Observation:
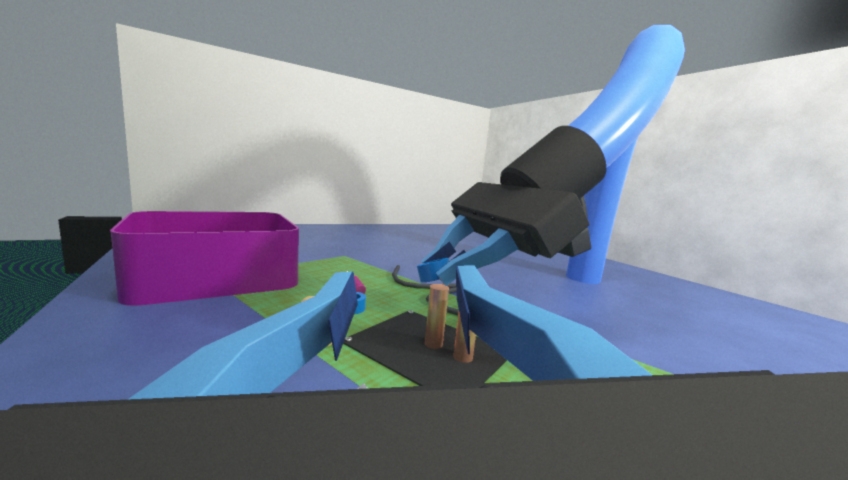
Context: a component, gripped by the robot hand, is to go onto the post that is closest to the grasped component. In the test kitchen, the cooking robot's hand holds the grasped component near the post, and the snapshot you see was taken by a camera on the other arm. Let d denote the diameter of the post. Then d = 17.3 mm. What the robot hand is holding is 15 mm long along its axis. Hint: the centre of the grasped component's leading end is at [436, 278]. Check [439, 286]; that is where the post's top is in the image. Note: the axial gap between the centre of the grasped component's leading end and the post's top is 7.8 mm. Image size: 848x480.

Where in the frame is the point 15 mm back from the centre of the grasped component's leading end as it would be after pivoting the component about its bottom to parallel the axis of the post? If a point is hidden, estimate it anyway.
[438, 262]
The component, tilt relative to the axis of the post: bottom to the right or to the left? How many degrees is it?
right, 19 degrees
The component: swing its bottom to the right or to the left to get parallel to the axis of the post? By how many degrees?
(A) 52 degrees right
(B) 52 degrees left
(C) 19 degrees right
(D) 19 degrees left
D
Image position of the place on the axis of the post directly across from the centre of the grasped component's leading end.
[440, 278]
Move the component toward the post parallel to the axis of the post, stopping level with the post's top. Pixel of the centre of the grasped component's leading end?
[435, 286]
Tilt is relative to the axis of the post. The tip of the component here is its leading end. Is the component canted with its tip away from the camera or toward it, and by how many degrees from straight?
Tip toward the camera, 11°
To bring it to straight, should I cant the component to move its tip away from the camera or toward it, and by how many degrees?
Tip away from the camera, 11°
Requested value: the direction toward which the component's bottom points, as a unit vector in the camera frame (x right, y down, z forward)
[0.23, 0.97, 0.00]
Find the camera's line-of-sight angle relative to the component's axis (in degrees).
84 degrees
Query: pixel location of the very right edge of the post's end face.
[448, 287]
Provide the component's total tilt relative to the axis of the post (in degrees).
22 degrees
